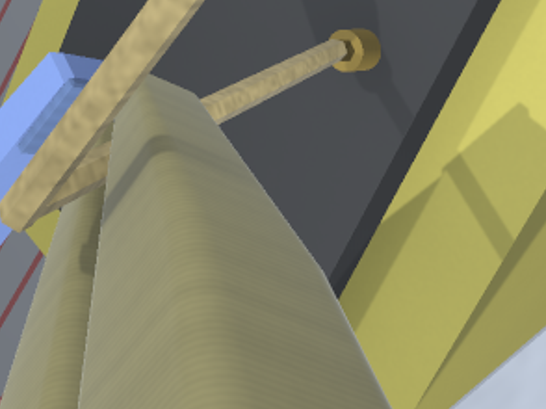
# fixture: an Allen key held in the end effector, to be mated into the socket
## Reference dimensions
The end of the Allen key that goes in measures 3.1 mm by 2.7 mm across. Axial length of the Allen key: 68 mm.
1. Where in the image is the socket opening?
(344, 50)

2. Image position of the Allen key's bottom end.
(336, 49)

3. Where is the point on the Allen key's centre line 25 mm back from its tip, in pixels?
(257, 88)

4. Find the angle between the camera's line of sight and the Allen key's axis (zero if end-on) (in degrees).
23°

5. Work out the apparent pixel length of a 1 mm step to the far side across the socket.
6.3

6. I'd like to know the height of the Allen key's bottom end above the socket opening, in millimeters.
2 mm

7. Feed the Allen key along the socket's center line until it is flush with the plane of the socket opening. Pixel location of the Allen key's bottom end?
(347, 48)

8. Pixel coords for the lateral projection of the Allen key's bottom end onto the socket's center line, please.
(334, 51)

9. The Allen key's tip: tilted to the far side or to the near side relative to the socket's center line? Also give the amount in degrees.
far side, 11°

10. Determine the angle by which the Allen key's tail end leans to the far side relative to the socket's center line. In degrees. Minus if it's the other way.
-11

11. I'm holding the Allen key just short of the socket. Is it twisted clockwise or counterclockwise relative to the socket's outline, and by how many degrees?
Clockwise, 14 degrees.

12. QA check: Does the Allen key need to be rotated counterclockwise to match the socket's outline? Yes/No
Yes

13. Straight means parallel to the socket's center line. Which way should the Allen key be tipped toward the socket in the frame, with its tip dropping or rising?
dropping

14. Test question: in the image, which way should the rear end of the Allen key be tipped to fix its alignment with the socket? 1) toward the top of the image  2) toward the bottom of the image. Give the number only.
1

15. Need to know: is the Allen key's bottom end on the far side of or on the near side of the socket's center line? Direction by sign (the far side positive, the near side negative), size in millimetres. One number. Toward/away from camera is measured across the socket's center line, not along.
0
